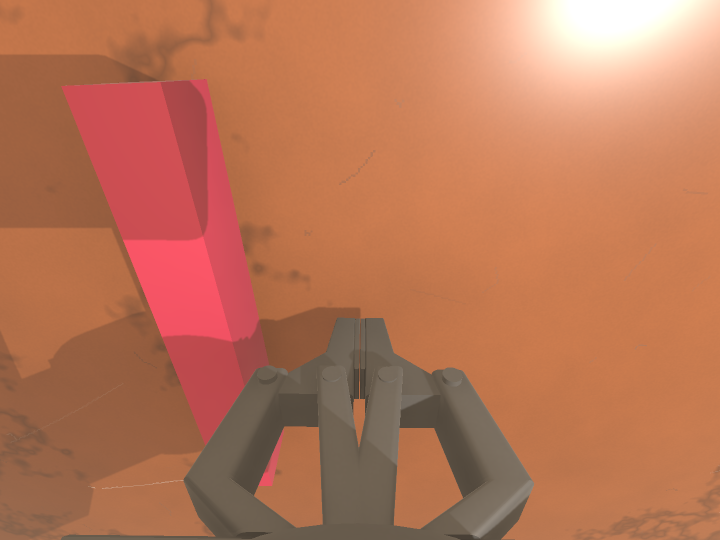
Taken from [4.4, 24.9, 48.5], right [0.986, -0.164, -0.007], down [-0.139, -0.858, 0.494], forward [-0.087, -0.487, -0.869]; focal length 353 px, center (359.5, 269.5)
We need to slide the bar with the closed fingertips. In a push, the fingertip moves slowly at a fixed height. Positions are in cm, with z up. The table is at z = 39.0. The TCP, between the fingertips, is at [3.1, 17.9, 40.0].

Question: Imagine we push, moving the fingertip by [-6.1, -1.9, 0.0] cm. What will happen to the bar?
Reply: It slides, and turns clockwise by about 30° (seen from above).

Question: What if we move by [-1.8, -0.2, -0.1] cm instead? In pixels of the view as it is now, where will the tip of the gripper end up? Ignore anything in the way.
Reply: [305, 341]

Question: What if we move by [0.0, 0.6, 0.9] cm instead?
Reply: [356, 336]

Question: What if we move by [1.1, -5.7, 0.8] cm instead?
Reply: [414, 463]

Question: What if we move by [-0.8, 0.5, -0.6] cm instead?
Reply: [333, 311]
